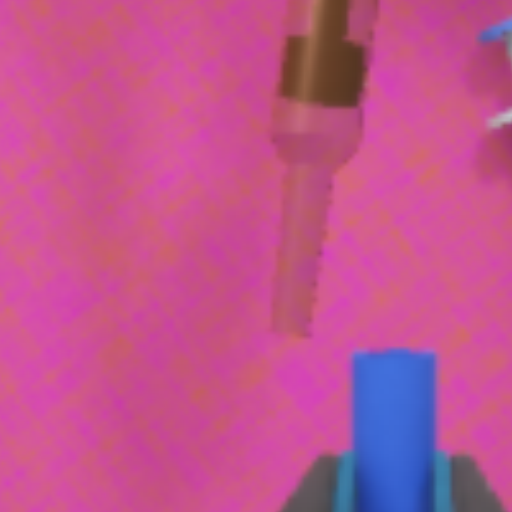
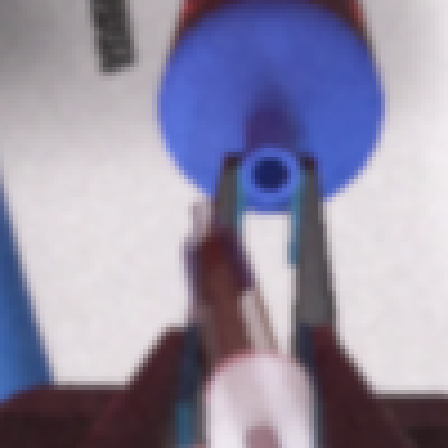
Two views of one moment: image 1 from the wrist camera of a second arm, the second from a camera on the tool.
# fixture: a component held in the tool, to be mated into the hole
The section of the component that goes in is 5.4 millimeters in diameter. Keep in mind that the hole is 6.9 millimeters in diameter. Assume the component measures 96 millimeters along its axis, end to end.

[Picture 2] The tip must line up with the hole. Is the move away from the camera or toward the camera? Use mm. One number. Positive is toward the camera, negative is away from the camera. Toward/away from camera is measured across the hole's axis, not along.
6.2

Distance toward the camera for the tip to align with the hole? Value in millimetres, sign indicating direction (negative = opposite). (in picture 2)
6.2

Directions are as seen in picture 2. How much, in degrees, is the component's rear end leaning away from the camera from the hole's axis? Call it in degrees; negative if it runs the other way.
-7

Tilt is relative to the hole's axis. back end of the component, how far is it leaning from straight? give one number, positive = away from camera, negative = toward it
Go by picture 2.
-7°

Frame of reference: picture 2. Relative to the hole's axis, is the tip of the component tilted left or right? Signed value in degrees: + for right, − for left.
-7

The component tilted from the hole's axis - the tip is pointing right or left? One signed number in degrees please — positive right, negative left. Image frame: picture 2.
-7
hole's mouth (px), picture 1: (393, 353)
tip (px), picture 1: (289, 335)
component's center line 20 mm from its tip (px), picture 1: (312, 154)
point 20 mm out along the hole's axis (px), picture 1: (392, 175)
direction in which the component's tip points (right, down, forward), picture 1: [-0.12, 0.99, -0.07]
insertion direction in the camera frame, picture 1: [0.01, 1.00, 0.06]
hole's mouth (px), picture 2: (270, 174)
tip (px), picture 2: (203, 209)
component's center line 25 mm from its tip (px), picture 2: (215, 260)
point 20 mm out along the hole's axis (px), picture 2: (270, 225)
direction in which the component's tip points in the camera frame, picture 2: [-0.13, -0.29, 0.95]
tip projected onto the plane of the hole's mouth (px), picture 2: (204, 202)
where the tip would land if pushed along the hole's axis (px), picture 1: (289, 358)
